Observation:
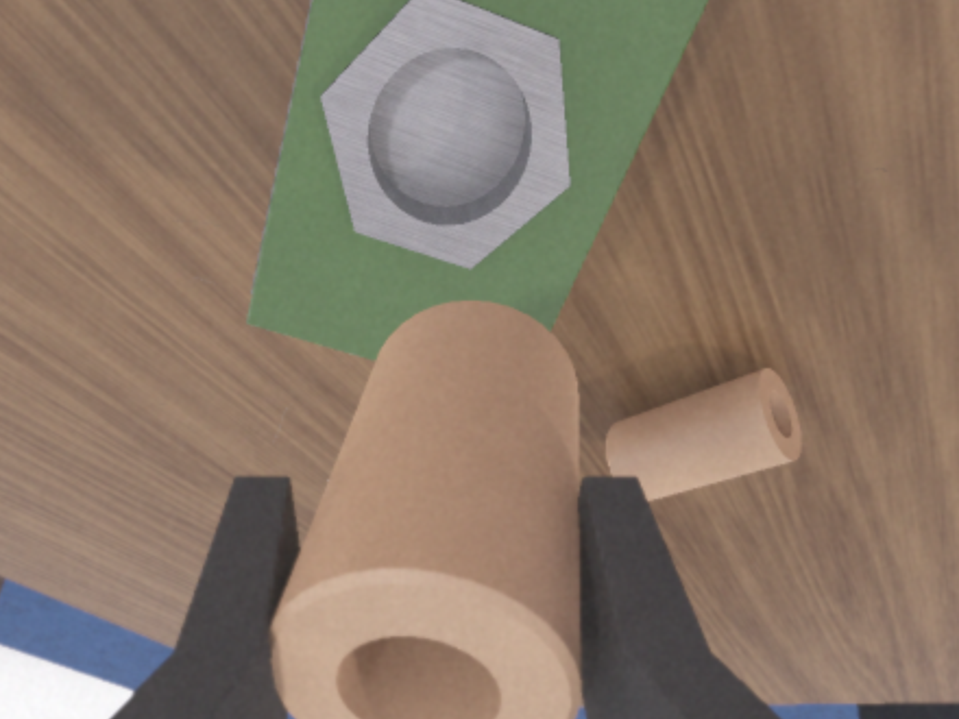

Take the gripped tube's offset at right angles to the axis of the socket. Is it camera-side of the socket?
No.
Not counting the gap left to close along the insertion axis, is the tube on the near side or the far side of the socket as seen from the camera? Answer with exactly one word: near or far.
far
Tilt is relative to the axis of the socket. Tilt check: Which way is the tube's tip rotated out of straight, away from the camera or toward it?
The tip is rotated 1.5° away from the camera.
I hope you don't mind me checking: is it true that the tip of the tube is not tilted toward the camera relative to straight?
Yes
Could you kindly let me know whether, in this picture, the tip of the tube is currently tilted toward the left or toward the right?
The tip is tilted toward the right.
